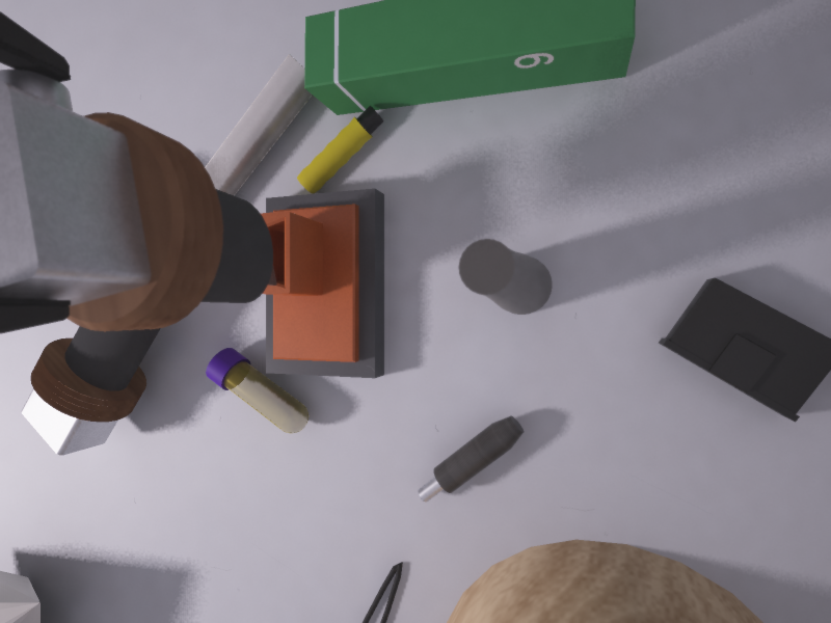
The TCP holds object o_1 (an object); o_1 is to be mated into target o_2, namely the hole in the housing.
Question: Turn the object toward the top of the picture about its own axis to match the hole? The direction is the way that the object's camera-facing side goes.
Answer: No
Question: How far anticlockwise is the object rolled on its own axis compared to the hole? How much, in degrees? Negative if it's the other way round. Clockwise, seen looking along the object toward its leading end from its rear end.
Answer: +12
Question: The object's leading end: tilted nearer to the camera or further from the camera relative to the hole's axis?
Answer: Further
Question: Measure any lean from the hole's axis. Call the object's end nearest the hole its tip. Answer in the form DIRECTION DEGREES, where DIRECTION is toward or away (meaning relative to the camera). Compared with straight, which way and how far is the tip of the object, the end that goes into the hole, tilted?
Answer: away 4
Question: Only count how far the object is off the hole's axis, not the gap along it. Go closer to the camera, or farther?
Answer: Farther.
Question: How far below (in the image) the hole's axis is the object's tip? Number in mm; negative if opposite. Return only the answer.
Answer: +1.4
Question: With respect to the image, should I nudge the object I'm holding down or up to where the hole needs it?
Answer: up
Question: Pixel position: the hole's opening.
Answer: (273, 252)
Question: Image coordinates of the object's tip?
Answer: (261, 254)
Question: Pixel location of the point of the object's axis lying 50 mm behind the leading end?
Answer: (129, 228)
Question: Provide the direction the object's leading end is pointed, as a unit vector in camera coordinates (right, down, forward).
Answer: [0.25, 0.00, 0.97]
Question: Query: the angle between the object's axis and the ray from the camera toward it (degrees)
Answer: 33°
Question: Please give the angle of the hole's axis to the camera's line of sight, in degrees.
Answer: 36°
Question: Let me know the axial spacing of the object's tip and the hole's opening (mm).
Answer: 10.2 mm
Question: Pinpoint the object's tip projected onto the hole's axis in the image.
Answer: (254, 249)
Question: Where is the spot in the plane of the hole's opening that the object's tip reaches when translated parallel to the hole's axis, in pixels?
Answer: (280, 258)
